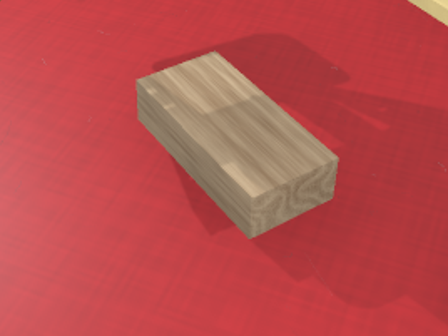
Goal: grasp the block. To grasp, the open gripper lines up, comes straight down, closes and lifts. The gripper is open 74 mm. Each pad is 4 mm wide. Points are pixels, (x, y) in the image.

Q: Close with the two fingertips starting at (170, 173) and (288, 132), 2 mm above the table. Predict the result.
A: It's held firmly, and lifts cleanly.
